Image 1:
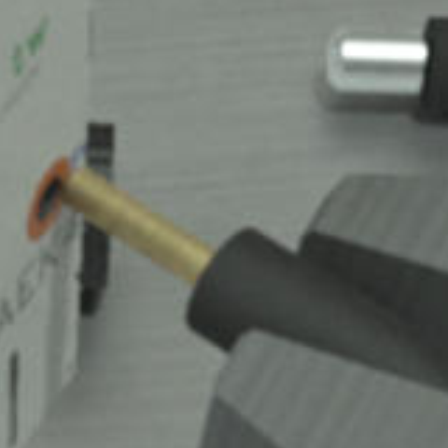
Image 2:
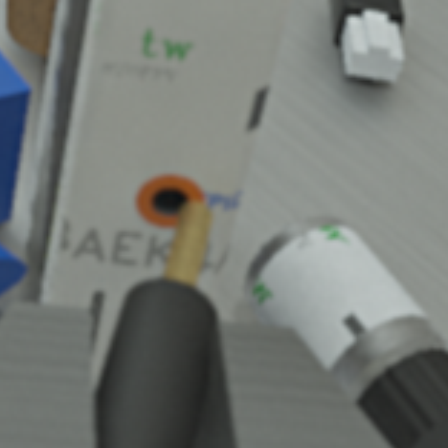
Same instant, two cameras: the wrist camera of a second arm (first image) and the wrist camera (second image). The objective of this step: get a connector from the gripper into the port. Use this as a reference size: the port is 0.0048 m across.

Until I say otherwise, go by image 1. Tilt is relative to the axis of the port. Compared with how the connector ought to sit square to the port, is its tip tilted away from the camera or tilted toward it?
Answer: Away from the camera

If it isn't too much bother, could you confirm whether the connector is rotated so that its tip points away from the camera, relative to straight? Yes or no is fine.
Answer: Yes

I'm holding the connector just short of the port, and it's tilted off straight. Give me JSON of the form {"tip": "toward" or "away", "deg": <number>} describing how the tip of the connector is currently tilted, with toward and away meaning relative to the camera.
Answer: {"tip": "away", "deg": 7.8}

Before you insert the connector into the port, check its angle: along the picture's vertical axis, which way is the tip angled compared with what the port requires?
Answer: Up

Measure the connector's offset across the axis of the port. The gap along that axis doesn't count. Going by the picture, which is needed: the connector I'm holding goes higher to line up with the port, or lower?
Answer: lower

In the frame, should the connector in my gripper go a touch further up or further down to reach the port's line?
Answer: down

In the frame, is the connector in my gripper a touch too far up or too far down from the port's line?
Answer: up

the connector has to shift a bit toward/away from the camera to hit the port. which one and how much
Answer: toward, 2.8 mm

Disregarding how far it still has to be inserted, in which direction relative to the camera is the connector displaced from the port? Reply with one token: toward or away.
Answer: away

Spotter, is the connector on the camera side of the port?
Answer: No
